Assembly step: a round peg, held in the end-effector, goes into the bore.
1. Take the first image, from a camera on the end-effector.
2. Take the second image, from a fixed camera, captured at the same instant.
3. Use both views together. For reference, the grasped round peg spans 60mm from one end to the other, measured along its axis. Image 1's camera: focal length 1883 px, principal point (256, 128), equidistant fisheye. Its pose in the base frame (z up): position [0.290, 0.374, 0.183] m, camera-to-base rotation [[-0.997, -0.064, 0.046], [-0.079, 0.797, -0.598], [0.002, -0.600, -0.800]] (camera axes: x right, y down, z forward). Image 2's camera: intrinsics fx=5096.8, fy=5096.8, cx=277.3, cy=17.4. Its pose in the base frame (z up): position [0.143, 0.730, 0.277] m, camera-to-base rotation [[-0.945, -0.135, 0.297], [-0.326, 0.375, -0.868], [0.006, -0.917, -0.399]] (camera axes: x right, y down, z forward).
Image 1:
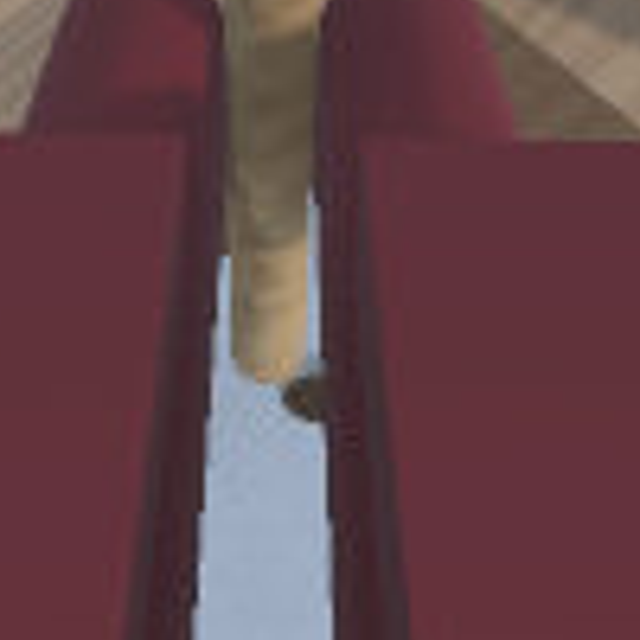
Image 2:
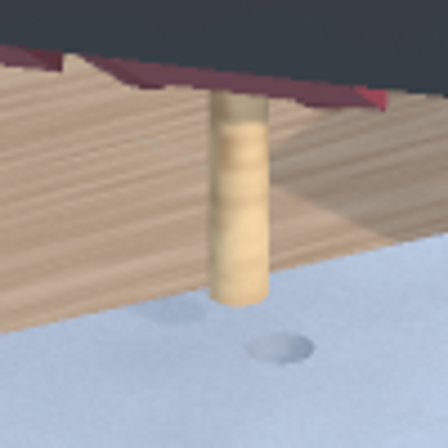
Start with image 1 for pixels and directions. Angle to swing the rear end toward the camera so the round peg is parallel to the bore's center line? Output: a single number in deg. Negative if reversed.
0

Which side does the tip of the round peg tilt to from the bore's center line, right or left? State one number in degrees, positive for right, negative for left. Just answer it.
0

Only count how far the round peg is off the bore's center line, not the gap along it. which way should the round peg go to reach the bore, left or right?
right

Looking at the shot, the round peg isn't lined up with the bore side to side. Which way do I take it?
Right
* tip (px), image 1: (267, 352)
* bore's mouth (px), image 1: (320, 387)
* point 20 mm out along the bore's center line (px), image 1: (327, 262)
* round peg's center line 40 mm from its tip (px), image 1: (271, 49)
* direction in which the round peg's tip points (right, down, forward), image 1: [0.00, 0.60, 0.80]
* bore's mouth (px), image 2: (280, 348)
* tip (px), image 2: (237, 292)
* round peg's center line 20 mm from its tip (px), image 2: (238, 112)
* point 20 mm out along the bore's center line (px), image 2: (281, 168)
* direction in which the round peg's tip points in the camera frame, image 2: [-0.01, 0.92, 0.40]
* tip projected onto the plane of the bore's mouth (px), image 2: (237, 340)
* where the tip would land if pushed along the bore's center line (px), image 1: (267, 383)

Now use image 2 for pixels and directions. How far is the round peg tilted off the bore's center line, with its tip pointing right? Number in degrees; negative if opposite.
0

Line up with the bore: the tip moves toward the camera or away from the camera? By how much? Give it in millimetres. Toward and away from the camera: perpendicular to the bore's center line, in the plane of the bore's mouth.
toward, 2 mm

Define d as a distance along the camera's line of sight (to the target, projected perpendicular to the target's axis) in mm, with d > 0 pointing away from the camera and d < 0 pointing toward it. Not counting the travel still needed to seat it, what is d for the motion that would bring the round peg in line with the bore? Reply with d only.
-2
